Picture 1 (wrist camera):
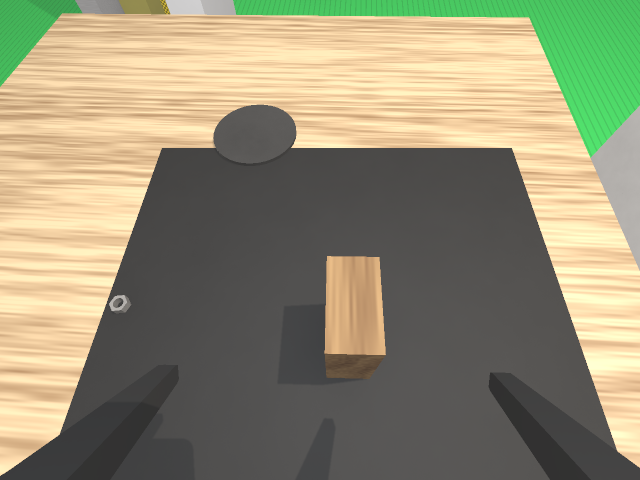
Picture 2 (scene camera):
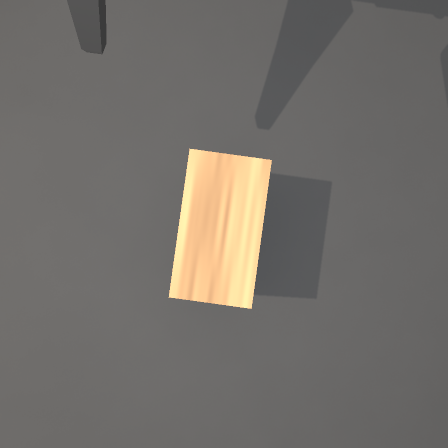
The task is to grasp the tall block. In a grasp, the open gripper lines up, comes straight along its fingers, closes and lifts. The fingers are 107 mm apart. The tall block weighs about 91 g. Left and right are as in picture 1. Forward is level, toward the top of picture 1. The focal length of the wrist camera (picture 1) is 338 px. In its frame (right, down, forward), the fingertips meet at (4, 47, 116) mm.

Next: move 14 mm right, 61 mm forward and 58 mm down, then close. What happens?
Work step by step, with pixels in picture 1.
Open fingertips: (261, 277) and (445, 280)
Their height above the table: 83 mm
Way in: clear.
The fingers overlap it by 5 mm from their tips.
Width at the pads: 31 mm
Once gripped, the pads press on it head-on.
Weight: about 91 g
Center of mass: (350, 323)
The pads can hold that.
Answer: It's held firmly, and lifts cleanly.
